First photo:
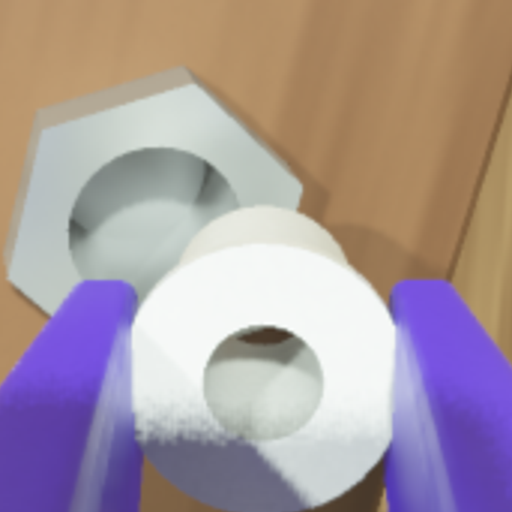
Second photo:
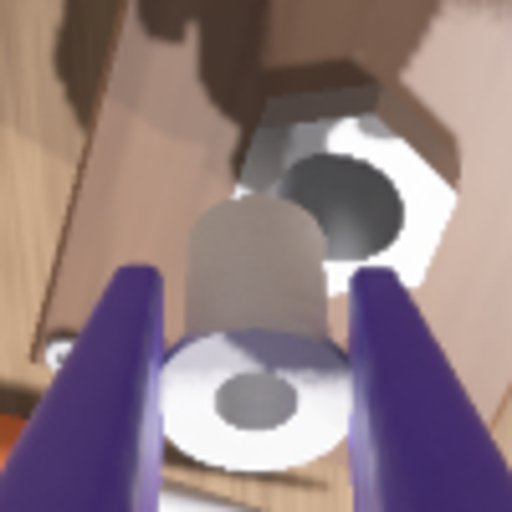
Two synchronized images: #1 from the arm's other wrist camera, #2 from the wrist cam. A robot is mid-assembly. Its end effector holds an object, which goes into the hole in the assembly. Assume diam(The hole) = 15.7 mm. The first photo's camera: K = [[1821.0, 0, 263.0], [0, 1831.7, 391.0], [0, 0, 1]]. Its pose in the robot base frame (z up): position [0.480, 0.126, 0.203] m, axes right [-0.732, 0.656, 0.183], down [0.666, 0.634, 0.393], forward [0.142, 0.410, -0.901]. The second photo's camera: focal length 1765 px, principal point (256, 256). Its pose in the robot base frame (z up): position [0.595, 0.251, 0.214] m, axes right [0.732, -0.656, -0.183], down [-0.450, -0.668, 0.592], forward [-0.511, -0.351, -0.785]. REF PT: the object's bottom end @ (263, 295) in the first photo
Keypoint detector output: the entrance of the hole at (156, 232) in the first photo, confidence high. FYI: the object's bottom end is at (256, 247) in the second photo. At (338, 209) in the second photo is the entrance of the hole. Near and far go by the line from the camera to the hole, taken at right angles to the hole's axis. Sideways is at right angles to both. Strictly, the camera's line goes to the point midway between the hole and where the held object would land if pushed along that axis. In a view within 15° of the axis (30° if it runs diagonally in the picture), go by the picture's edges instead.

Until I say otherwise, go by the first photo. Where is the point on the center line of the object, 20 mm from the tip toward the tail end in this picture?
(263, 369)
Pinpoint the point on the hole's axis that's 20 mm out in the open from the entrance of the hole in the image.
(189, 312)
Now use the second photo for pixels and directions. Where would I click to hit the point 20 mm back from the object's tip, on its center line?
(256, 378)
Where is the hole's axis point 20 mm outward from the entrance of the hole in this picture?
(311, 316)
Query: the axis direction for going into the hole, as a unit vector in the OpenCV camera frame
[0.18, -0.59, 0.78]
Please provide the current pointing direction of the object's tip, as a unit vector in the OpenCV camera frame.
[0.00, -0.67, 0.74]
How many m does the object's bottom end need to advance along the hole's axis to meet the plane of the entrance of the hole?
0.0118 m
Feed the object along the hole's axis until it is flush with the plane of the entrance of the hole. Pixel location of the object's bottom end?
(274, 187)
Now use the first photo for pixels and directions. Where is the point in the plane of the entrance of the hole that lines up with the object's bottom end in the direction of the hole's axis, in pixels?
(239, 249)
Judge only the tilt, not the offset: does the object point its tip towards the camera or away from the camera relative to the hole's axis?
Away
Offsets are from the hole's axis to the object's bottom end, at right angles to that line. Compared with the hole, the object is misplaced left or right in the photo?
Right
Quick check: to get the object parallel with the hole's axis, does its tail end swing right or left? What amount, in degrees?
Right, 8°
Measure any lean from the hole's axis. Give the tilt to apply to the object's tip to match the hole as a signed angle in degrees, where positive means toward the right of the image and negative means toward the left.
-8°
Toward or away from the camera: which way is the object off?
Away from the camera
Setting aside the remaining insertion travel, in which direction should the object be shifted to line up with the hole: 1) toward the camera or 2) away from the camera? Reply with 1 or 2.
1
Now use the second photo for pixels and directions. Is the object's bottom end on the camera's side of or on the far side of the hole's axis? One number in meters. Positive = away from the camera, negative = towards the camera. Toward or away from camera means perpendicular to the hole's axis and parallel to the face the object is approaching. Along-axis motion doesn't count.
-0.0005
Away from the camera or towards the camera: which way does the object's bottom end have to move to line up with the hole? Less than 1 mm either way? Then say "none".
none
